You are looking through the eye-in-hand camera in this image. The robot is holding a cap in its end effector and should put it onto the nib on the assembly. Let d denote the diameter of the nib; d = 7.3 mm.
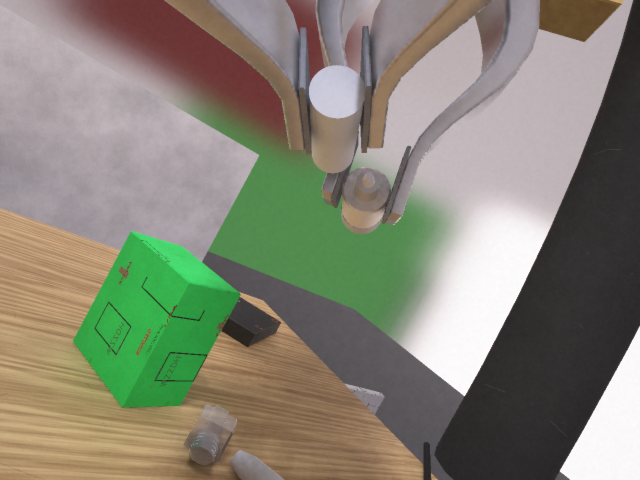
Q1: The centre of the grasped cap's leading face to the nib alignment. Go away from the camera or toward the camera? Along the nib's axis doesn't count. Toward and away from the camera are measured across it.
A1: toward
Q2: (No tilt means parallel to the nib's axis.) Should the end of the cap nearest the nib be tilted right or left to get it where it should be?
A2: right
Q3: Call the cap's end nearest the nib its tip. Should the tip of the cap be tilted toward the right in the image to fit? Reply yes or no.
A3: yes
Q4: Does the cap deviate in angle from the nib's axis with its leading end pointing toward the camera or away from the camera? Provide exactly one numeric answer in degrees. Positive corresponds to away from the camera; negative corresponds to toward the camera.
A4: 0
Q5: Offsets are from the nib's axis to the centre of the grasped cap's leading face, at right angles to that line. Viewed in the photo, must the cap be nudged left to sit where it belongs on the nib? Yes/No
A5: No
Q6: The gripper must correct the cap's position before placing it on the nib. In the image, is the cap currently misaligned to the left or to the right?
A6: To the left
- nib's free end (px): (369, 175)
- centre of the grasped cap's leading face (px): (332, 153)
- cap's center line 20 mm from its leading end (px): (334, 123)
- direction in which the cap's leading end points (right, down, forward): [-0.02, 0.17, 0.99]
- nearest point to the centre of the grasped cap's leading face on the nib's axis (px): (369, 173)
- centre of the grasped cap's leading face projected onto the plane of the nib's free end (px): (332, 156)
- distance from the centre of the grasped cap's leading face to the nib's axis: 11.2 mm
